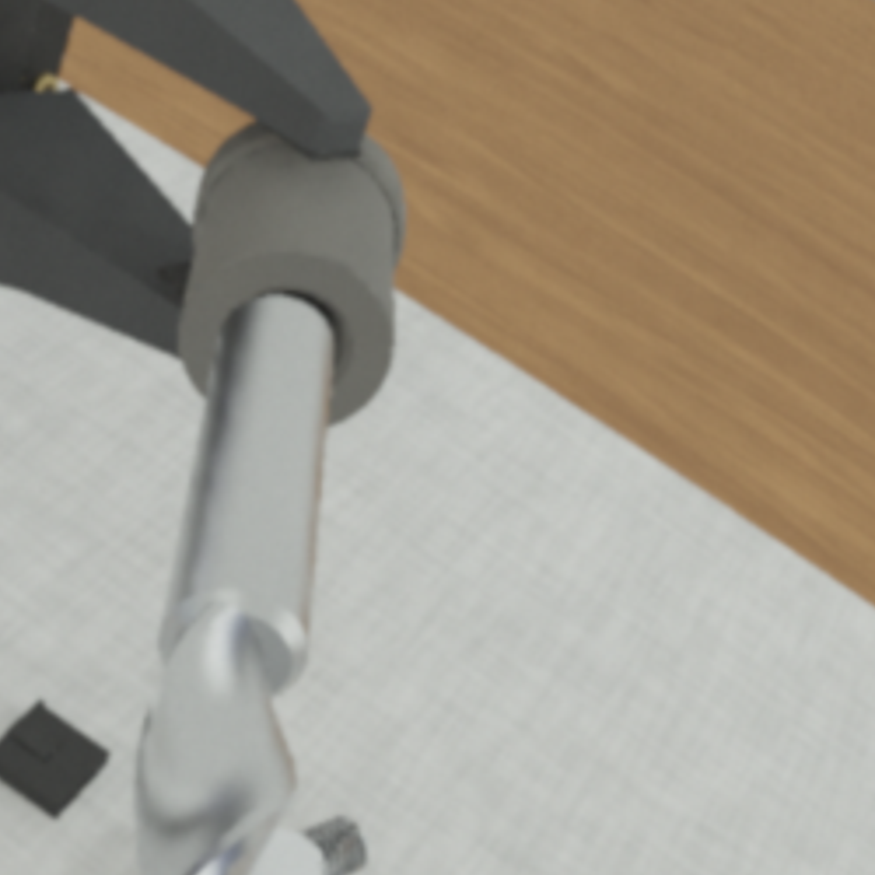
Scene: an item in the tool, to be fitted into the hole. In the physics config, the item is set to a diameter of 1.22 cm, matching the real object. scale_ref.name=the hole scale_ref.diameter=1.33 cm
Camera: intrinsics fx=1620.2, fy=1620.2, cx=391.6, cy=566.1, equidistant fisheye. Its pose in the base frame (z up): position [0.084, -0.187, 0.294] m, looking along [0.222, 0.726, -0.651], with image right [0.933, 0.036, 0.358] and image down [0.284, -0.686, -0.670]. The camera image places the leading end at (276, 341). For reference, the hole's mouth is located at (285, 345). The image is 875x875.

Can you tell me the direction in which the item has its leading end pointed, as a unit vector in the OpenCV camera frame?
[0.01, -0.61, 0.79]

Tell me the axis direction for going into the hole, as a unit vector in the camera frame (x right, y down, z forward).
[0.00, -0.61, 0.79]

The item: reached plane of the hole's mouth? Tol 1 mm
No

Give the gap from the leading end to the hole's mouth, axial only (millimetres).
11 mm

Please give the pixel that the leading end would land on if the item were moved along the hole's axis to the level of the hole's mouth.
(282, 291)

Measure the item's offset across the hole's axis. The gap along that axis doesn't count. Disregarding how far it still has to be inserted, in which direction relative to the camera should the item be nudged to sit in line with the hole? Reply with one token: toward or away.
away

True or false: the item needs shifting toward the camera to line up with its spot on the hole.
False

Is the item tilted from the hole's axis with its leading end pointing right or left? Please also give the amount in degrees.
Right, 0.8 degrees

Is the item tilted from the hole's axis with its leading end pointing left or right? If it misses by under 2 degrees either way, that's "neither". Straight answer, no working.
neither

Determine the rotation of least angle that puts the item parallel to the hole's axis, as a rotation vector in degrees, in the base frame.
[0, 0, 1]

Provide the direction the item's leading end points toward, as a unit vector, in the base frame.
[0.01, 1.00, -0.10]

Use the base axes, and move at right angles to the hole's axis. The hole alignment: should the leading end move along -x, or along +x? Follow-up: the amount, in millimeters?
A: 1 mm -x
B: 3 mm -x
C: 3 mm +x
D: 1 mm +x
C

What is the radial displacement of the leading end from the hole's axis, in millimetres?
7 mm
